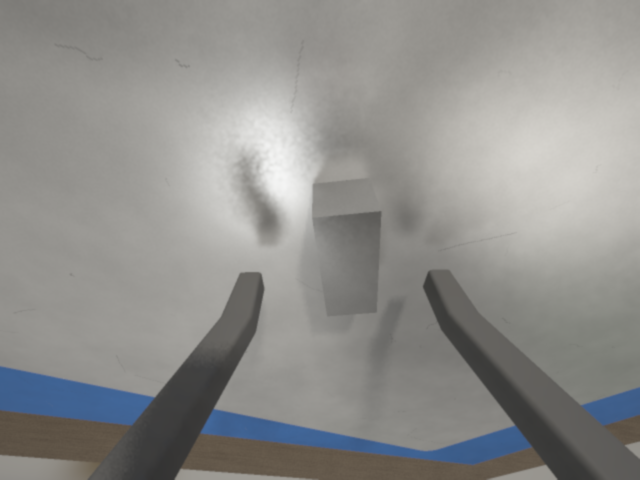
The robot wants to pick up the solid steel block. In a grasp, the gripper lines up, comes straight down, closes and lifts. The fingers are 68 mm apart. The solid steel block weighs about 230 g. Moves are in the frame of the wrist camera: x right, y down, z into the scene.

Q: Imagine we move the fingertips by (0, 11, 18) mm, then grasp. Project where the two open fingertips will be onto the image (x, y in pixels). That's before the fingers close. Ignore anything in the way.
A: (270, 298) and (409, 296)

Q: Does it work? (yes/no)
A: yes
